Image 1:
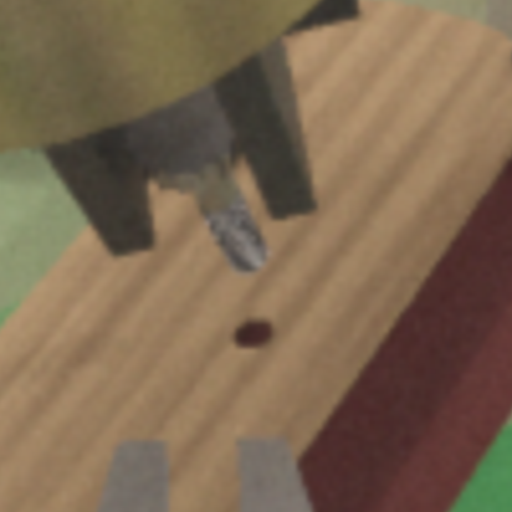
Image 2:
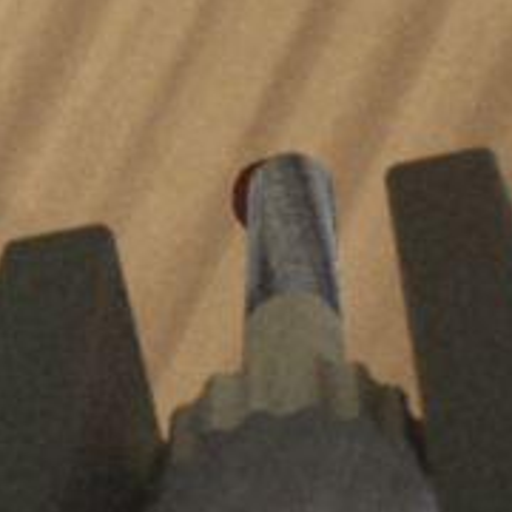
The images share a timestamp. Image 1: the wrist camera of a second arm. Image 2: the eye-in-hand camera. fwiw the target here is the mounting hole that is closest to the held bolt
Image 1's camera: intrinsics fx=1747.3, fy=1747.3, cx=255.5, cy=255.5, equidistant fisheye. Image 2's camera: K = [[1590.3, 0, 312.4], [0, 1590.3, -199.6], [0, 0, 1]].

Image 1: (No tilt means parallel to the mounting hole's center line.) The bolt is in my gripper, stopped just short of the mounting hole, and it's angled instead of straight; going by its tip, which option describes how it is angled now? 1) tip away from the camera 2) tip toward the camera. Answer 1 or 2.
1

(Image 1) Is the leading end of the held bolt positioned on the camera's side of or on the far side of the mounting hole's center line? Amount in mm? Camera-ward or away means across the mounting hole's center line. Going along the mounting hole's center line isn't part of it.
Far side, 1.1 mm

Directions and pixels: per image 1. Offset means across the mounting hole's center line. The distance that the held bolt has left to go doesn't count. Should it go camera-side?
Yes.
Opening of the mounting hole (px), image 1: (251, 327)
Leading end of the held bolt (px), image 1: (247, 255)
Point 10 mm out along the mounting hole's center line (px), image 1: (235, 280)
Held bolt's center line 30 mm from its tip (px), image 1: (198, 156)
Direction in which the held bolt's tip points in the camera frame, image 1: [0.19, 0.40, 0.90]
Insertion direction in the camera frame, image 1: [0.21, 0.67, 0.71]
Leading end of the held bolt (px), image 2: (290, 190)
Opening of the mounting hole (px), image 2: (270, 200)
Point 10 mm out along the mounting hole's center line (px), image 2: (263, 214)
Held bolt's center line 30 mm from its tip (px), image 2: (295, 435)
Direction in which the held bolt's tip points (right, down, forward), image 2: [-0.02, -0.18, 0.98]
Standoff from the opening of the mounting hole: 12.7 mm
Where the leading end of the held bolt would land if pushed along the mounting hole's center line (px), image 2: (296, 174)
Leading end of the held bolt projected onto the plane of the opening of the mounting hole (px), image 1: (266, 315)
